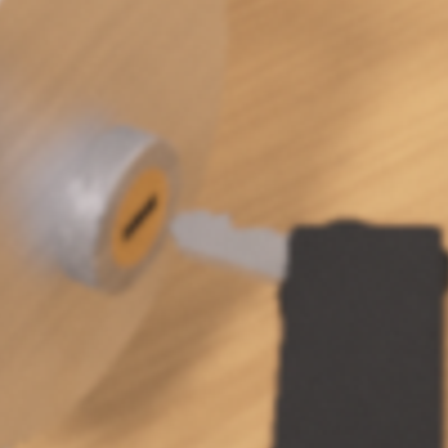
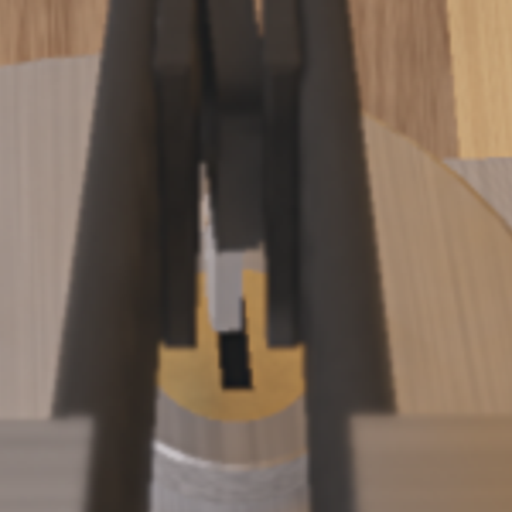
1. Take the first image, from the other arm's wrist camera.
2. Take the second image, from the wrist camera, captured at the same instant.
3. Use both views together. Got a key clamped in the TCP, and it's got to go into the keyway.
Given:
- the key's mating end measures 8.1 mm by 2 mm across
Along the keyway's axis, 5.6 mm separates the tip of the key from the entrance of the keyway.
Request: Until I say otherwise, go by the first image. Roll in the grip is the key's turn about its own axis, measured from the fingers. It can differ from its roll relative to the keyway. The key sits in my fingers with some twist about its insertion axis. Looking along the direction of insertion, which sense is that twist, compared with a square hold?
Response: Counterclockwise
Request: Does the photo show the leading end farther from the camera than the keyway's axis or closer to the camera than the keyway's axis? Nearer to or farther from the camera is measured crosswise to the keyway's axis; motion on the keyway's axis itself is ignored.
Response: closer
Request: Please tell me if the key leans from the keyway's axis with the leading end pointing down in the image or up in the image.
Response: down
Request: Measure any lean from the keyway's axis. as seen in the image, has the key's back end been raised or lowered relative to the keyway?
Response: it's been raised.
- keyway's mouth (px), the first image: [139, 217]
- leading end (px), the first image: [175, 224]
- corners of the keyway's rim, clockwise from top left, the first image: [156, 190], [157, 204], [123, 244], [122, 230]
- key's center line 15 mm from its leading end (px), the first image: [276, 257]
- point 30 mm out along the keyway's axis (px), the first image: [340, 291]
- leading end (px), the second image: [221, 306]
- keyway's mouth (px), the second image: [233, 343]
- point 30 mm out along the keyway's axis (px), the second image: [254, 118]
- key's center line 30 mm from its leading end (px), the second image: [228, 58]
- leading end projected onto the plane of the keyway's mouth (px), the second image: [218, 344]
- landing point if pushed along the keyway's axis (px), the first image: [139, 211]
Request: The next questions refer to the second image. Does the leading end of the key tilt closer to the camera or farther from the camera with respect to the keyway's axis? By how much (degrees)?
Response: closer, 1 deg
